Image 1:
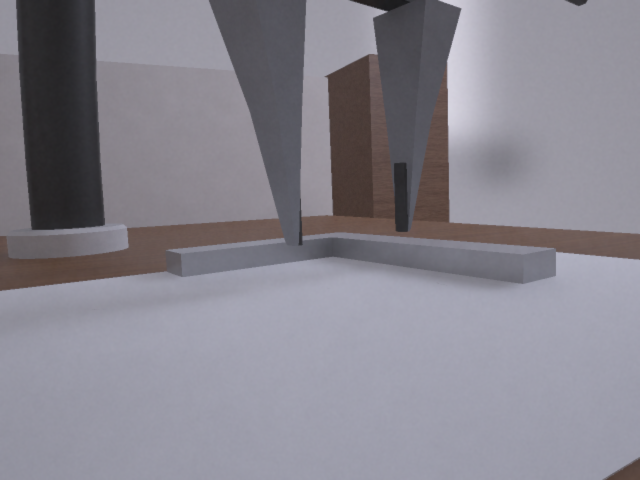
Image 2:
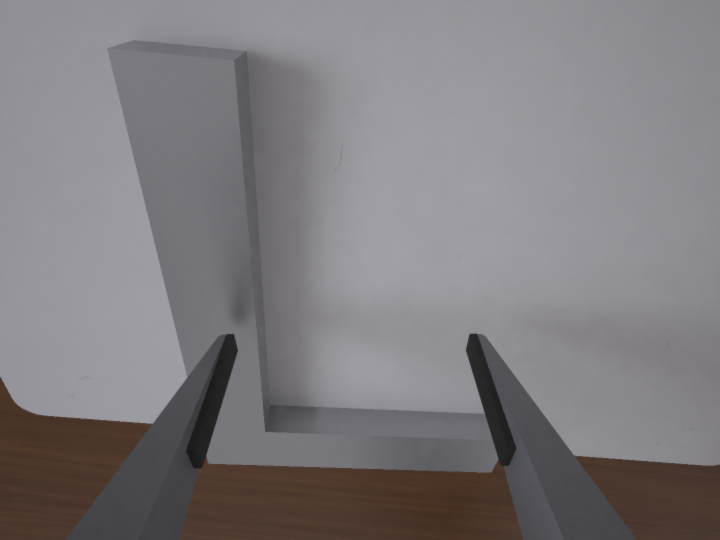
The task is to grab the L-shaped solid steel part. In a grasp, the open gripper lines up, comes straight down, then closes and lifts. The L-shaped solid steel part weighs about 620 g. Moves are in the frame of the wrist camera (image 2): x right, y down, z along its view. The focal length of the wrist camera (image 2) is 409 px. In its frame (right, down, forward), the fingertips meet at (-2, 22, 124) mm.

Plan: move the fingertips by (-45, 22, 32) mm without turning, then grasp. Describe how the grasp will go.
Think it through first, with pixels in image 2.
Open fingertips: (144, 384) and (328, 383)
Their height above the table: 4 mm
Way in: clear.
The fingers overlap it by 8 mm from their tips.
Width at the pads: 25 mm
Once gripped, the pads press on it head-on.
Weight: about 620 g
Center of mass: (295, 373), 25 mm horizontally from the middle of where it's gripped
The pads can hold that.
Answer: It's held firmly, and lifts cleanly.
